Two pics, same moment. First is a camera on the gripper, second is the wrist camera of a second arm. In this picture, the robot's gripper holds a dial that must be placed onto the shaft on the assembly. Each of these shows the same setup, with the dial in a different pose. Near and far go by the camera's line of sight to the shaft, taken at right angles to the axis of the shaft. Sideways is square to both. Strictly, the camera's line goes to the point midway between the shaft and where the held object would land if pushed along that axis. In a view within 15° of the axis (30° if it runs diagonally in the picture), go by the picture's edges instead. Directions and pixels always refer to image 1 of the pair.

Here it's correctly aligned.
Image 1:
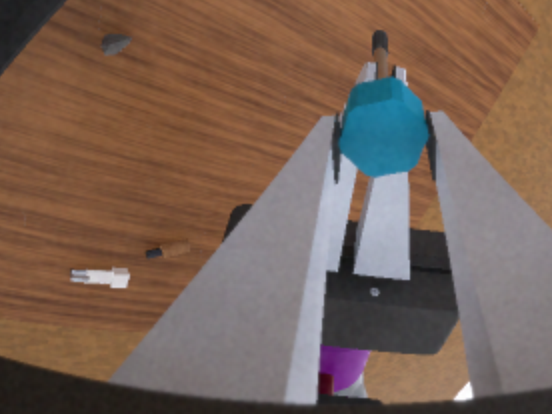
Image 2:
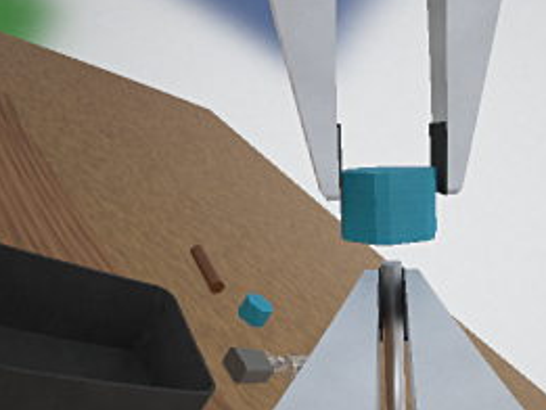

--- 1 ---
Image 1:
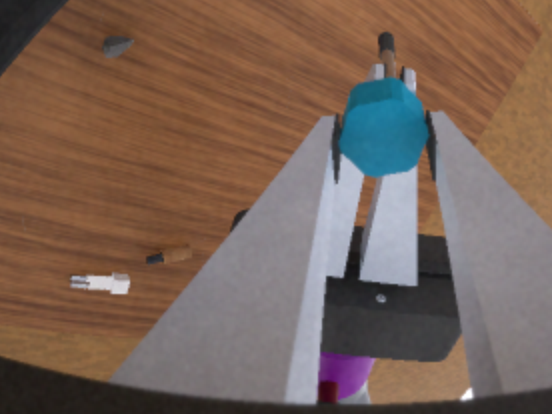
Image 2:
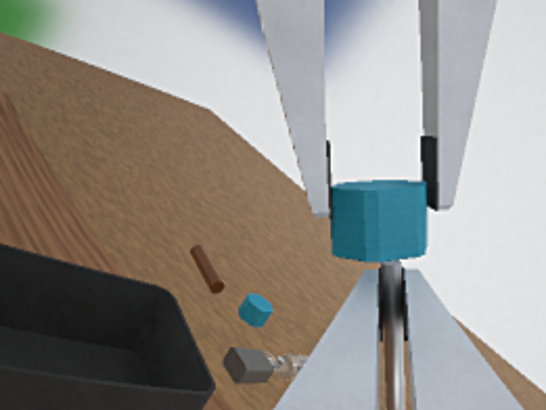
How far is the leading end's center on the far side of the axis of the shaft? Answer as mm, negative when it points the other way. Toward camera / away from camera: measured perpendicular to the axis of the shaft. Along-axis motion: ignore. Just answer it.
1.1
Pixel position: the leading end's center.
(382, 114)
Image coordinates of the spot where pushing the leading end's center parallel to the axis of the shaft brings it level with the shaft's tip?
(382, 109)

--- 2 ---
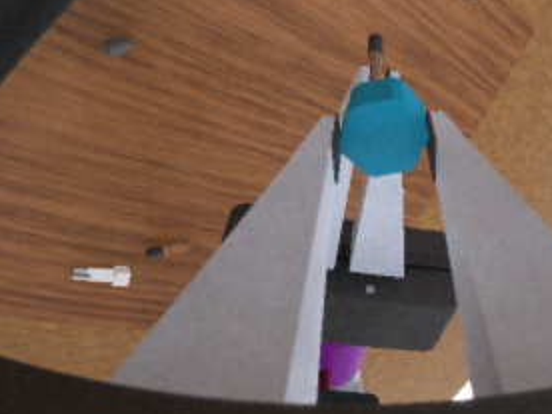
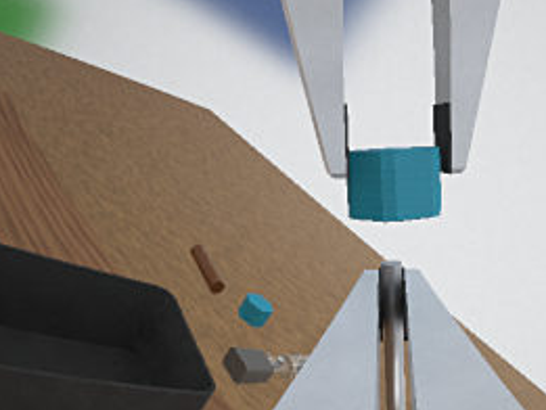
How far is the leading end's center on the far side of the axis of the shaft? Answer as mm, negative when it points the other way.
-3.8
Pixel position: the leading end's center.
(383, 113)
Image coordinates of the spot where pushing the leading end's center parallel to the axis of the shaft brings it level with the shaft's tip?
(382, 97)

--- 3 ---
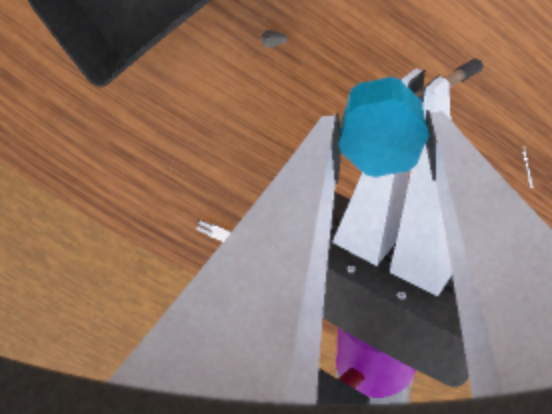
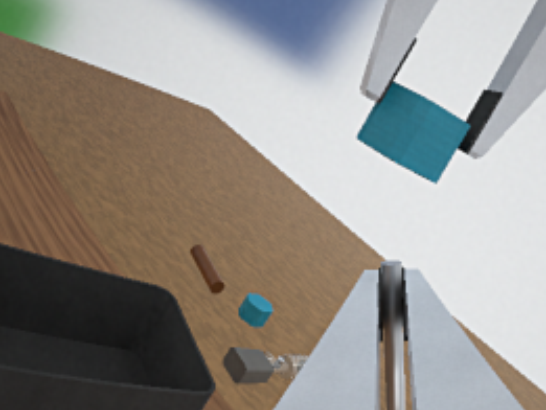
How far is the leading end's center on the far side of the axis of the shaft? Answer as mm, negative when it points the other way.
-5.8
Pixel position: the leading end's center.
(382, 113)
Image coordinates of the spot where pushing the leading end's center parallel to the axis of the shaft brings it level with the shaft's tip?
(418, 94)

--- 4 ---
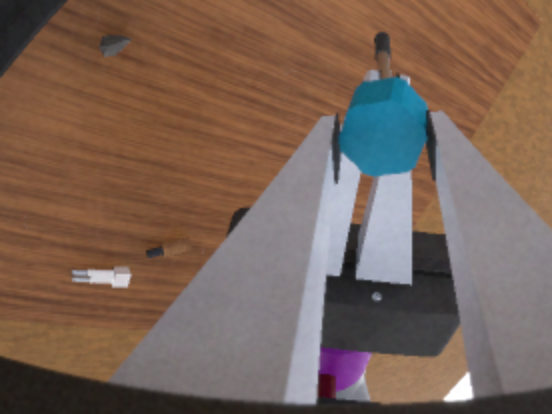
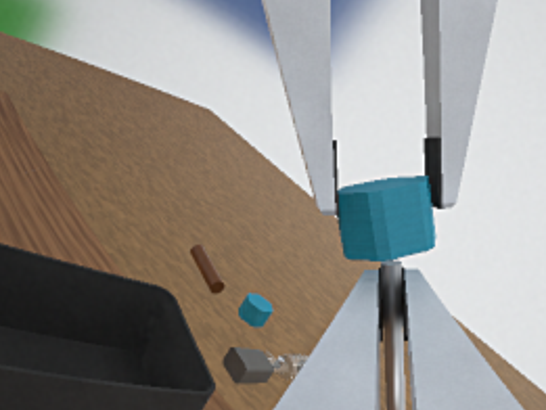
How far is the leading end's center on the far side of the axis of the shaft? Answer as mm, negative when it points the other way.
-2.4
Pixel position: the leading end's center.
(387, 113)
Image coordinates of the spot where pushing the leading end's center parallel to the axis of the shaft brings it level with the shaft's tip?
(387, 108)

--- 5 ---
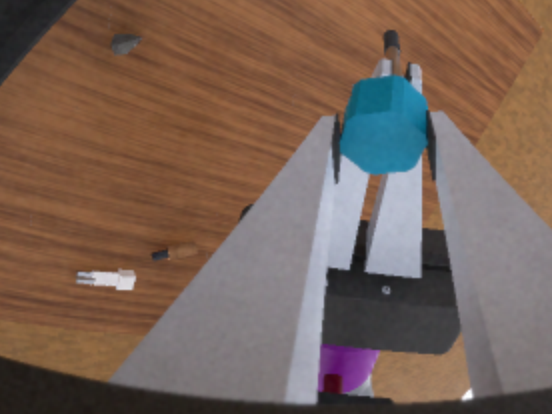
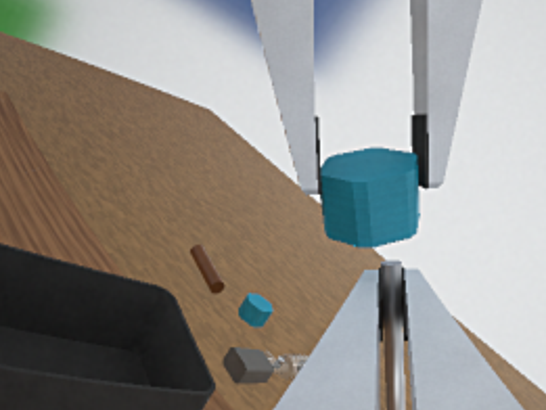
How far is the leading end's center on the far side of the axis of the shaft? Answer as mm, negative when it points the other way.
-2.5
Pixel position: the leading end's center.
(386, 107)
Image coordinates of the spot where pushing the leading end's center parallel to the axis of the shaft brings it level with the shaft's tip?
(385, 94)
